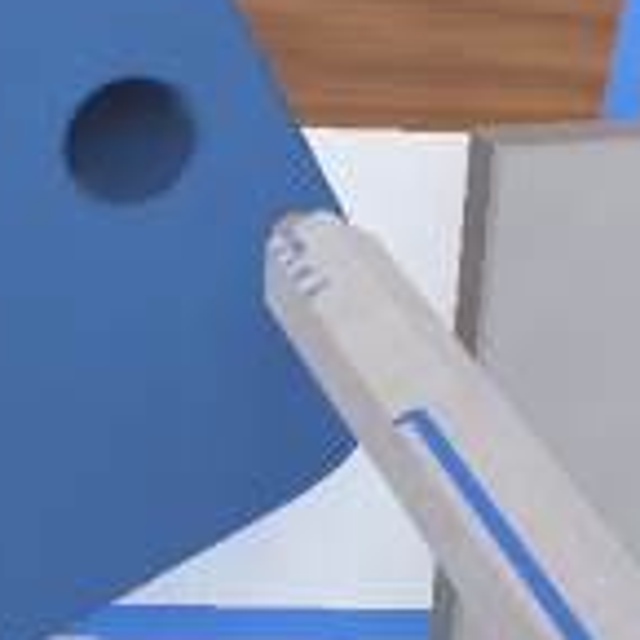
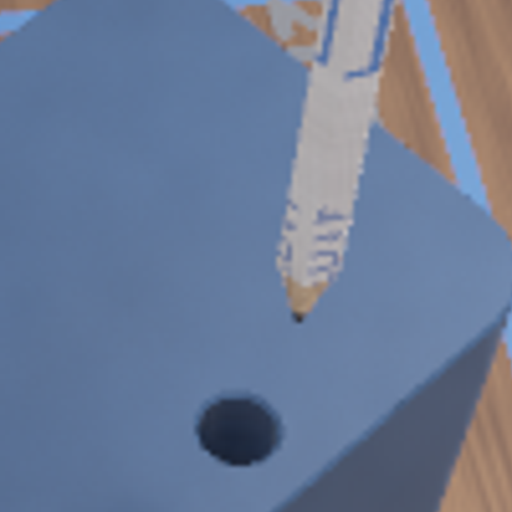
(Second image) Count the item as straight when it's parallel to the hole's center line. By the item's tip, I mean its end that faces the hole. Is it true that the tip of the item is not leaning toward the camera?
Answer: No

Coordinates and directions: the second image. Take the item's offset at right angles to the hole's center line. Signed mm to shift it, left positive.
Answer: 3.4 mm

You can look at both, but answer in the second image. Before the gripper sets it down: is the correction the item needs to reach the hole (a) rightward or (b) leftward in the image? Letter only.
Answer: b

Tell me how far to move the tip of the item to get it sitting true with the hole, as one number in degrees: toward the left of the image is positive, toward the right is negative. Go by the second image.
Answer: 1.9°

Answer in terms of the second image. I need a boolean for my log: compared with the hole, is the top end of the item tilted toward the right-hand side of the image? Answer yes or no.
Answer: no

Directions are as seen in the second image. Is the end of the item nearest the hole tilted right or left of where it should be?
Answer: right

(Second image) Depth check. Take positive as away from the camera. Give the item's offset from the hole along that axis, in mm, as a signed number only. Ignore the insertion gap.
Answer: -1.2

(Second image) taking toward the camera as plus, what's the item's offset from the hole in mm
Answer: +1.2 mm

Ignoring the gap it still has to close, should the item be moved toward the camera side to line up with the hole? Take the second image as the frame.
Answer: No
